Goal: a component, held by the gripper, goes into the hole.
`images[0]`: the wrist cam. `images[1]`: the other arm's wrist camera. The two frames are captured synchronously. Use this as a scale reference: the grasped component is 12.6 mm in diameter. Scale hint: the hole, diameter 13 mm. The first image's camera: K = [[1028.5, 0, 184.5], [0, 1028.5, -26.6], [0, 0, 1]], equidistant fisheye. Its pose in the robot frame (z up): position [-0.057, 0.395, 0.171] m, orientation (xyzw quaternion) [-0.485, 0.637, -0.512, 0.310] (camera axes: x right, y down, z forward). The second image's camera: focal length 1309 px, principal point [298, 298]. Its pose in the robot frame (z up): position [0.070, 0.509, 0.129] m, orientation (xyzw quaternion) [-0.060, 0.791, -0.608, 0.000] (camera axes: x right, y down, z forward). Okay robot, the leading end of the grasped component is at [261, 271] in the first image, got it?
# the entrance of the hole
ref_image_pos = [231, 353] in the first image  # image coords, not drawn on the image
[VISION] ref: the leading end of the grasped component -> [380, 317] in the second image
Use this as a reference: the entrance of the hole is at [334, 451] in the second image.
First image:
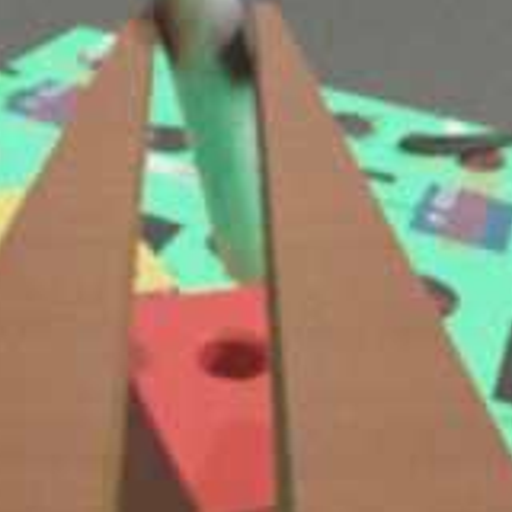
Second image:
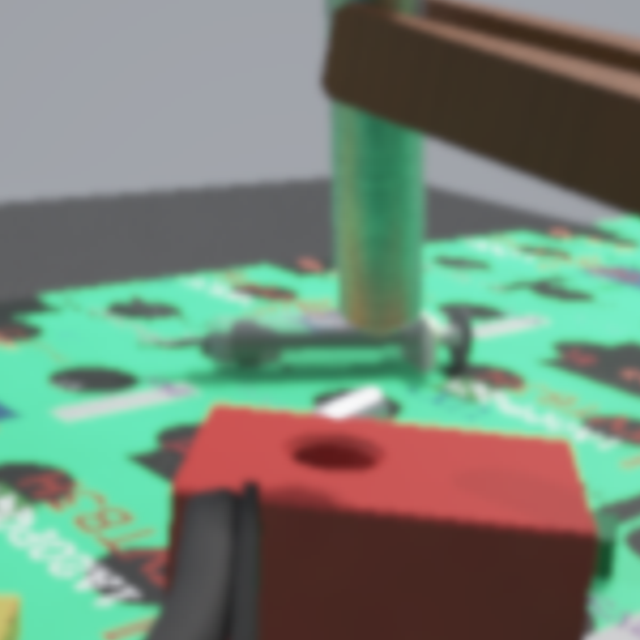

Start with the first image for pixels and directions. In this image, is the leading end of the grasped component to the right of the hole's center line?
yes

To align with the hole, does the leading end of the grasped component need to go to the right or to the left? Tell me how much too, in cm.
0.28 cm left

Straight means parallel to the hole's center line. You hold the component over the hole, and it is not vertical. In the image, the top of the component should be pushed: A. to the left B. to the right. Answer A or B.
B

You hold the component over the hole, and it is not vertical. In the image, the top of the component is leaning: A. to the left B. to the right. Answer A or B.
A

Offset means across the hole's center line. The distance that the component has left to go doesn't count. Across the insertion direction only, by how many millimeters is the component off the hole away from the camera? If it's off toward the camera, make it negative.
-4.2 mm

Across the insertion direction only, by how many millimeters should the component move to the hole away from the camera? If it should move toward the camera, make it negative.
+4.2 mm

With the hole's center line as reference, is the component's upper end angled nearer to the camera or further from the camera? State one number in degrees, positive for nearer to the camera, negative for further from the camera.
4.3

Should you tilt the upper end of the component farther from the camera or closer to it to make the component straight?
farther
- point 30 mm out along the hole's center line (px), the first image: [254, 212]
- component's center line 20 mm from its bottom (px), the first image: [236, 170]
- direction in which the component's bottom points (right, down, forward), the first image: [0.23, 0.93, 0.30]
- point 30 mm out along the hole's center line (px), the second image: [351, 257]
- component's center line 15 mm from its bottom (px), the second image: [379, 229]
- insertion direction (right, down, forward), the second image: [-0.07, 0.96, 0.26]
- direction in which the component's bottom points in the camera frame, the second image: [0.05, 0.84, 0.55]
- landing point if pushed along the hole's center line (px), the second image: [368, 453]
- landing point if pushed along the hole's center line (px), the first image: [244, 369]

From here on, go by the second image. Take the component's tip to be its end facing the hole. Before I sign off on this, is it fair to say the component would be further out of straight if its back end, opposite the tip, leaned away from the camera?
No

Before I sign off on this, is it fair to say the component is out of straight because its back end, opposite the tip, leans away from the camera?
No
